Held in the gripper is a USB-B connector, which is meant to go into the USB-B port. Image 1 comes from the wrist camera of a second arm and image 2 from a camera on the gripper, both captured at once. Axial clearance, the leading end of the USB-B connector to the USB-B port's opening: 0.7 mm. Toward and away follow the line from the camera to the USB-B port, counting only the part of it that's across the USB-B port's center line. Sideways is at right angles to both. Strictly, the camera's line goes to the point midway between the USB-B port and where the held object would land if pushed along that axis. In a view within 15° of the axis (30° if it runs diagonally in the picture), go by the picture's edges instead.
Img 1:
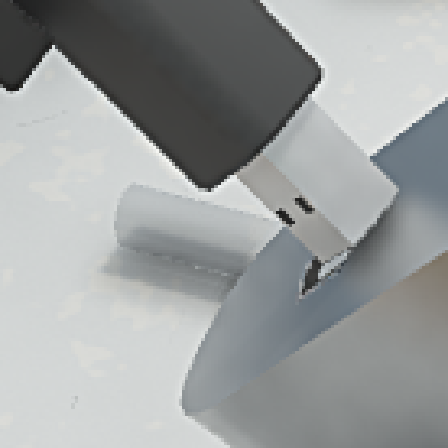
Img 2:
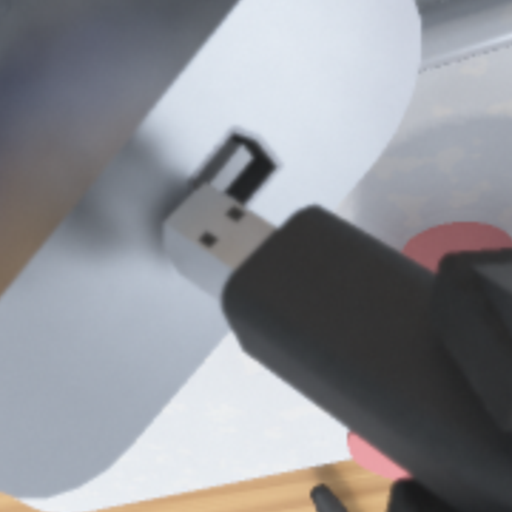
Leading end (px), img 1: [359, 230]
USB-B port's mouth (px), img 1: [332, 254]
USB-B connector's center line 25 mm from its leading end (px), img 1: [157, 23]
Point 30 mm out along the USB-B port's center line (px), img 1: [69, 40]
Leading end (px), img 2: [193, 223]
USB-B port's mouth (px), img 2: [231, 179]
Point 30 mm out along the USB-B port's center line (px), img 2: [462, 302]
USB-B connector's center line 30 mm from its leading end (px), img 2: [428, 379]
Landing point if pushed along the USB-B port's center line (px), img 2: [189, 220]
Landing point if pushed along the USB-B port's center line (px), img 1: [364, 235]
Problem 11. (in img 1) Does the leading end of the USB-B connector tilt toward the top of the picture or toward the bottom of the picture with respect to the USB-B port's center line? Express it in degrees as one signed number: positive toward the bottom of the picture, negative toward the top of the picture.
6
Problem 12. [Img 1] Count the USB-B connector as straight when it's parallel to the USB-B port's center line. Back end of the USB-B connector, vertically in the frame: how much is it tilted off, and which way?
6°, up
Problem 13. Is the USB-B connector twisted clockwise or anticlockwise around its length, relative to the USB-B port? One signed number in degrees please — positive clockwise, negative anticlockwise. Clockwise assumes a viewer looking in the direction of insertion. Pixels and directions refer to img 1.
9
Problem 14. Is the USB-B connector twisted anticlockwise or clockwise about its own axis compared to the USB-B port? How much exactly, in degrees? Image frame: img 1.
Clockwise, 9°
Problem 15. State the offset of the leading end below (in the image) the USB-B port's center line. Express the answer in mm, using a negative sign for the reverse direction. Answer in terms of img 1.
-3
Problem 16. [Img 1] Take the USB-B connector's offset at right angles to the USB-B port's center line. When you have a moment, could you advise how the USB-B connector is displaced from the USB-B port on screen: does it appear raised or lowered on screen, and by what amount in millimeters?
Raised, 3 mm
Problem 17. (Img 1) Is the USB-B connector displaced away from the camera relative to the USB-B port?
No
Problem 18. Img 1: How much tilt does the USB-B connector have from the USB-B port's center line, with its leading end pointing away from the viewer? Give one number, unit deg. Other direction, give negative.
-5
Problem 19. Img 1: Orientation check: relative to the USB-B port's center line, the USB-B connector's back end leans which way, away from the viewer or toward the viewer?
Away
